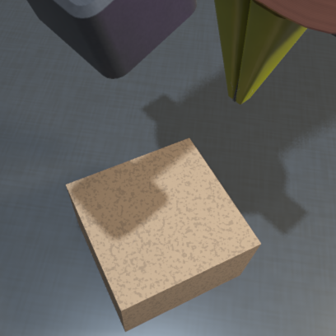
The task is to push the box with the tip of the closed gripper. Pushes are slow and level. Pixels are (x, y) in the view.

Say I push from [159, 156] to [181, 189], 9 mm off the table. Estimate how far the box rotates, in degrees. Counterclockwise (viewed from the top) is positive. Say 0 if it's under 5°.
-19
